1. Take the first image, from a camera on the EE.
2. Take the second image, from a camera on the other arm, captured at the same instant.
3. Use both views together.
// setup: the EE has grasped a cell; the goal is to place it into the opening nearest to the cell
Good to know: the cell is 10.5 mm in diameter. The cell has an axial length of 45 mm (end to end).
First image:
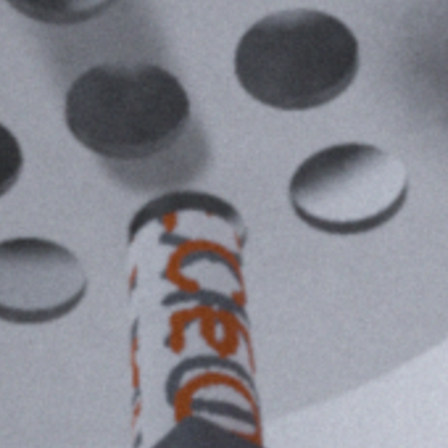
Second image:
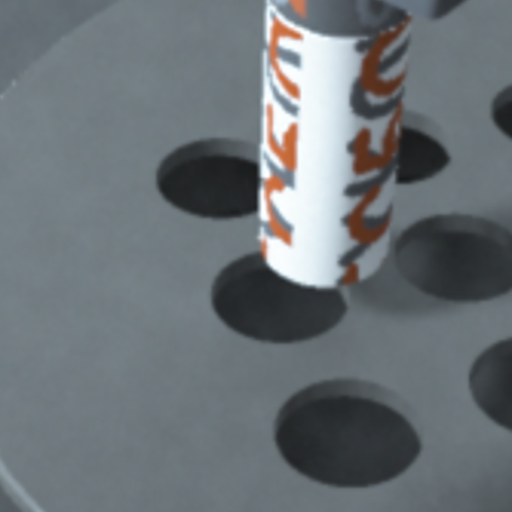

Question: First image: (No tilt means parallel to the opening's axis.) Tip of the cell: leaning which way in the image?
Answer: Left
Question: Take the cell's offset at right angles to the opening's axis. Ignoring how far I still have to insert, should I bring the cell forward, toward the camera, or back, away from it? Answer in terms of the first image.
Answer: I should bring it back.
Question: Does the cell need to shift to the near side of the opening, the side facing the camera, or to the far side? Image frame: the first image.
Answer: far
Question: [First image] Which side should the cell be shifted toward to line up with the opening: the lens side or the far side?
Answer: the far side
